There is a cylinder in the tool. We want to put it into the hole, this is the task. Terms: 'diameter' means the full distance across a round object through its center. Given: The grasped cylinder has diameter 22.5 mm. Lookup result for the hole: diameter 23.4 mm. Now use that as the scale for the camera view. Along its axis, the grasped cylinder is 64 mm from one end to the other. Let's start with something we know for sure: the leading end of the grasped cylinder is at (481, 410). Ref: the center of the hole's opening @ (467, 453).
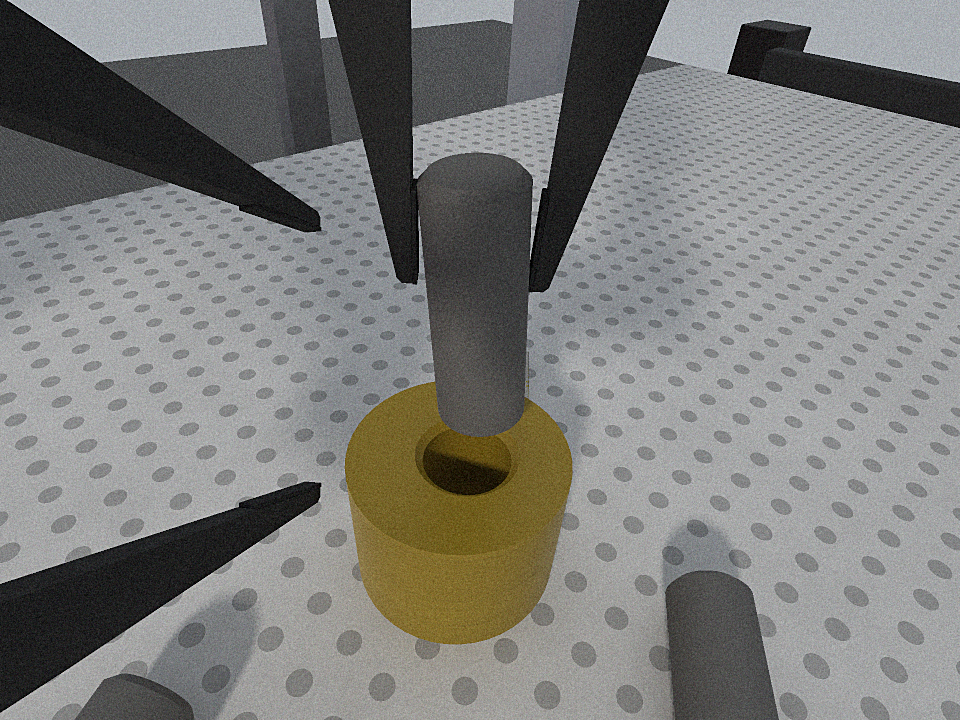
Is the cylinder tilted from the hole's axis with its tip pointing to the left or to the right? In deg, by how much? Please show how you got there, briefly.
Tip at (481, 410)
50 mm back along its center line: (476, 238)
If it were straight, that would be at (493, 237)
The difference has a component of 16.8 px to the left
At about 4.81 px/mm, that's 16.8 / 4.81 = 3.5 mm
Its top leans asin(3.5 / 50) = 4° that way, so its tip points to the right
Answer: 4° right
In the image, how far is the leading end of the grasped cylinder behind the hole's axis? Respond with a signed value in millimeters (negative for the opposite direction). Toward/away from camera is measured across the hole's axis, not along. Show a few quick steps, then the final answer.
Tip at (481, 410), hole at (467, 453)
Gap along the axis ≈ 8.3 mm
Pushed straight in, it lands at (479, 432)
Its miss has a component of 22.4 px away from the viewer
Scale that way ≈ 2.79 px/mm
Offset = 22.4 / 2.79 = 8.0 mm
Answer: 8.0
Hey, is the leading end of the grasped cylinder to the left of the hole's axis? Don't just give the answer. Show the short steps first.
Tip at (481, 410), hole at (467, 453)
Gap along the axis ≈ 8.3 mm
Pushed straight in, it lands at (479, 432)
Its miss has a component of 10.9 px to the right
Scale that way ≈ 3.75 px/mm
Offset = 10.9 / 3.75 = 2.9 mm
Answer: no
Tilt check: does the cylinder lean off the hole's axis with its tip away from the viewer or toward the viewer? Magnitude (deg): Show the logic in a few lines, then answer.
Tip at (481, 410)
50 mm back along its center line: (476, 238)
If it were straight, that would be at (493, 237)
The difference has a component of 1.4 px toward the viewer
At about 2.25 px/mm, that's 1.4 / 2.25 = 0.6 mm
Its top leans asin(0.6 / 50) = 1° that way, so its tip points away from the viewer
Answer: 1° away
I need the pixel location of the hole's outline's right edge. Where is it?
(512, 456)
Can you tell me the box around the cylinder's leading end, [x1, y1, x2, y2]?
[446, 386, 516, 436]
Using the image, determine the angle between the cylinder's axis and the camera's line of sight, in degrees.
45
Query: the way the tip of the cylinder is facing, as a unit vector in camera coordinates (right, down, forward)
[0.02, 0.77, 0.64]
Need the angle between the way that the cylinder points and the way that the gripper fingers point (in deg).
9
